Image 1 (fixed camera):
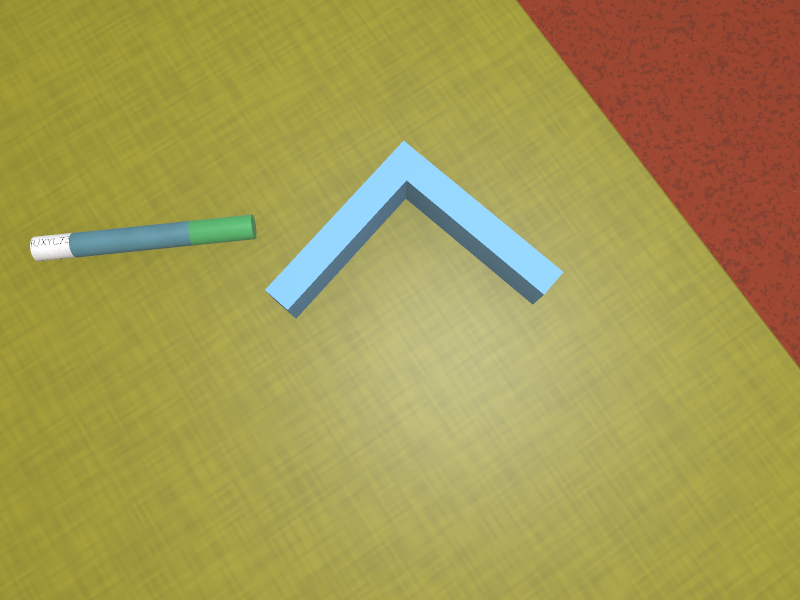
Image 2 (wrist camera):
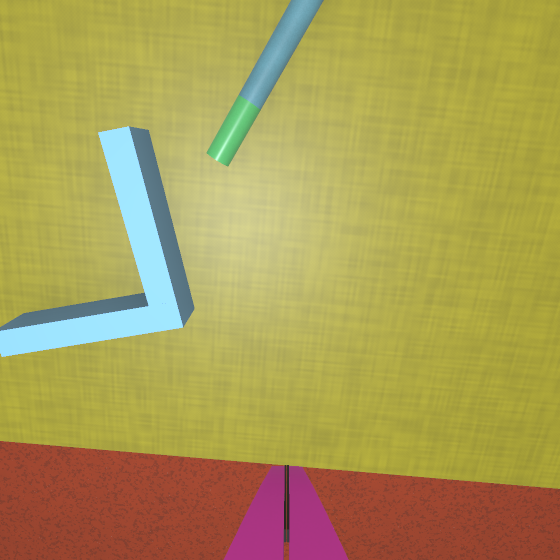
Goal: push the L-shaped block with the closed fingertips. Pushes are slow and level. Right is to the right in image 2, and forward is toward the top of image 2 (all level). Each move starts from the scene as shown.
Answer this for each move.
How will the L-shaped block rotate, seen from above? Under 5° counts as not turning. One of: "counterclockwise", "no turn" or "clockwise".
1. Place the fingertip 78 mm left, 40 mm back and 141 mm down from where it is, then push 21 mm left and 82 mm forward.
counterclockwise
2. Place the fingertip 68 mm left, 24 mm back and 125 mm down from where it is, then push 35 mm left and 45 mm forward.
no turn
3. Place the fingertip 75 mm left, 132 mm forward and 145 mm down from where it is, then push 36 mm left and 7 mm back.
counterclockwise
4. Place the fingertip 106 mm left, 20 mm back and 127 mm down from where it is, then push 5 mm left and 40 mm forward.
no turn
